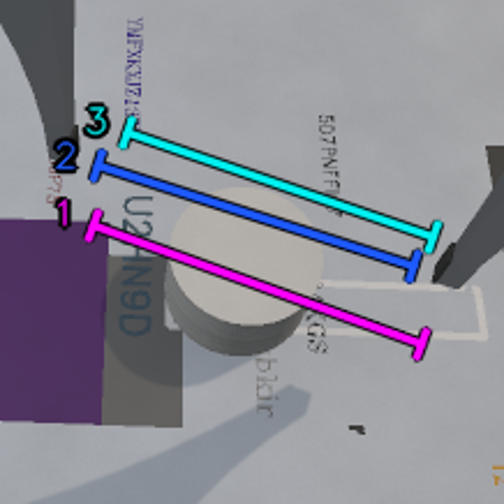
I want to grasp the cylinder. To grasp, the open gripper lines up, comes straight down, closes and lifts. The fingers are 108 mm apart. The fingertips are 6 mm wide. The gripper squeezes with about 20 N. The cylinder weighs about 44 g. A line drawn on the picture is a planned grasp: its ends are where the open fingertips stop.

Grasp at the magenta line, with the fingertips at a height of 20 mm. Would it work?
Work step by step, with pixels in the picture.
Open fingertips: (93, 225) and (421, 344)
Way in: clear.
The fingers overlap it by 7 mm from their tips.
Width at the pads: 46 mm
Once gripped, the pads press on it about 5° from head-on.
Weight: about 44 g
Center of mass: (240, 271), 6 mm horizontally from the middle of where it's gripped
The pads can hold that.
Answer: Yes
